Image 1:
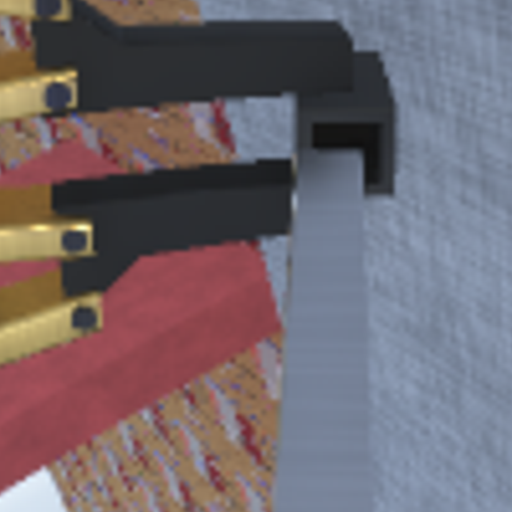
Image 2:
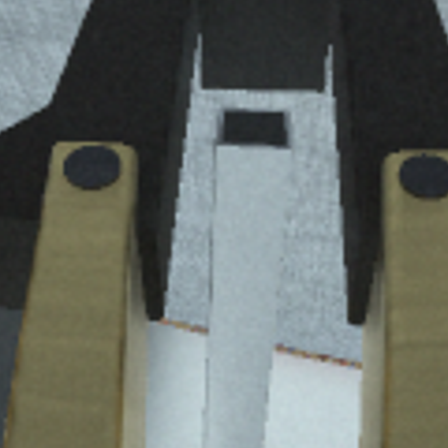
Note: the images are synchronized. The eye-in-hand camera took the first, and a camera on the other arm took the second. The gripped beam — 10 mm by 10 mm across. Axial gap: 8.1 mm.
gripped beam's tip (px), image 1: (328, 179)
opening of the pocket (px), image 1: (347, 154)
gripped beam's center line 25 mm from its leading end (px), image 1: (327, 255)
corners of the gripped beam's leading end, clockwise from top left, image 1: (295, 149), (362, 150), (360, 208), (295, 207)
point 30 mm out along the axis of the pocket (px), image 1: (360, 233)
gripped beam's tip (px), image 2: (254, 127)
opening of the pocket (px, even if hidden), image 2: (263, 61)
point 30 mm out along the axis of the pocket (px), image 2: (258, 236)
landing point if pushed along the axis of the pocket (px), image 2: (255, 74)
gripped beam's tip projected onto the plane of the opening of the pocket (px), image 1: (326, 160)

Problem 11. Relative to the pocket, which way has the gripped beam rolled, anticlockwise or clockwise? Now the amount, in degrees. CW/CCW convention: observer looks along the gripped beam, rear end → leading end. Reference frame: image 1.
1° clockwise

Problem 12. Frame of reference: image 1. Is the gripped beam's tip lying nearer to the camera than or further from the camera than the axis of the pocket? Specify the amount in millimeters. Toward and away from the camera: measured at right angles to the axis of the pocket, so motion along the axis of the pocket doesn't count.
0.4 mm further

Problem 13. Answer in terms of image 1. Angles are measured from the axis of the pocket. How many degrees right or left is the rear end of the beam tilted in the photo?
3° left.

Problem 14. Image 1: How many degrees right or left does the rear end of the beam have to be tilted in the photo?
3° right.

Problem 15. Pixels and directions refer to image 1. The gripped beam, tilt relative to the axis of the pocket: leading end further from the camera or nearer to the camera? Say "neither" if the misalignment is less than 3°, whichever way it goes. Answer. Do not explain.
neither

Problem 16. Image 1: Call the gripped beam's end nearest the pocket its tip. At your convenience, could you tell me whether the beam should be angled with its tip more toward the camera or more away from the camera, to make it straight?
Away

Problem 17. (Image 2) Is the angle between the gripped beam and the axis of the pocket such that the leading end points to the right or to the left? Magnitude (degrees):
2° right
